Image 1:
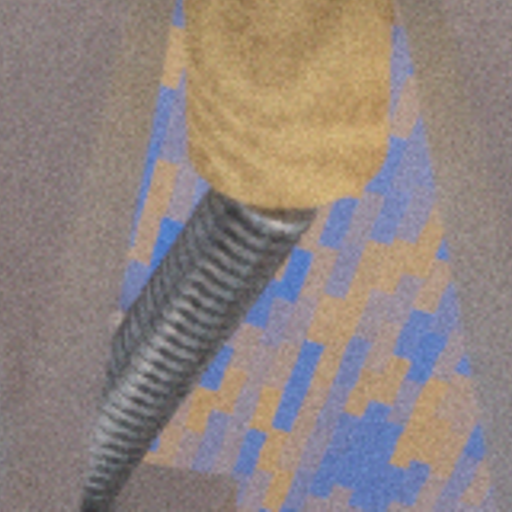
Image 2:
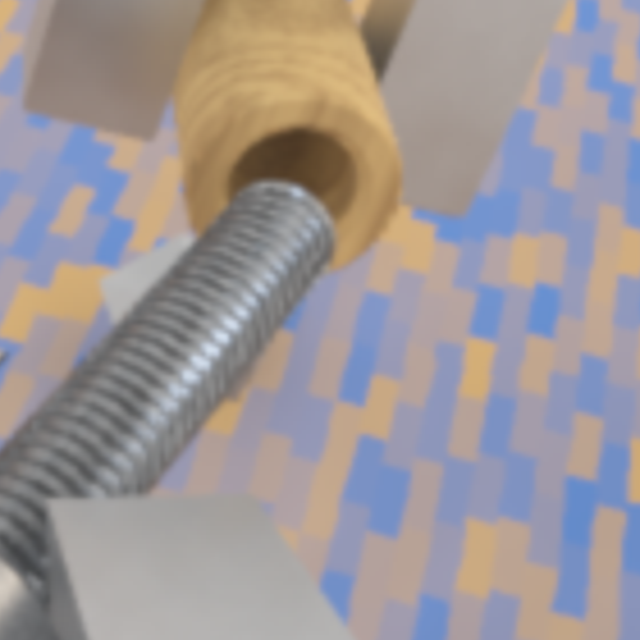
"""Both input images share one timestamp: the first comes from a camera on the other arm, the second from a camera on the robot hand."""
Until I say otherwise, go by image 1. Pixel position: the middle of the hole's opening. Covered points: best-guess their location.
(287,144)

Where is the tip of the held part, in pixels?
(274,183)

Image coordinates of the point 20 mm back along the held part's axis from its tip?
(183,316)

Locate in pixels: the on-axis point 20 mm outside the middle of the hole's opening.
(287,320)

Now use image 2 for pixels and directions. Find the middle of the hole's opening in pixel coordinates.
(293,193)

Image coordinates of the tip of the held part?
(281,232)

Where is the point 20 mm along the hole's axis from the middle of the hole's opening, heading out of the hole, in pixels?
(323,324)

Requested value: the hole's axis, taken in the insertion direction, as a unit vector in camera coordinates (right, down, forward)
[0.06, -0.60, 0.80]

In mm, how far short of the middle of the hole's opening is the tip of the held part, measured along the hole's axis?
5 mm

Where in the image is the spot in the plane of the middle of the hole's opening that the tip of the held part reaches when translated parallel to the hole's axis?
(275,201)

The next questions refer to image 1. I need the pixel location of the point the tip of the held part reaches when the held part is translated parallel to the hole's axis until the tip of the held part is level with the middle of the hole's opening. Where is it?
(274,136)

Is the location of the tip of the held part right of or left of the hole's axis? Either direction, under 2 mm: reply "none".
none
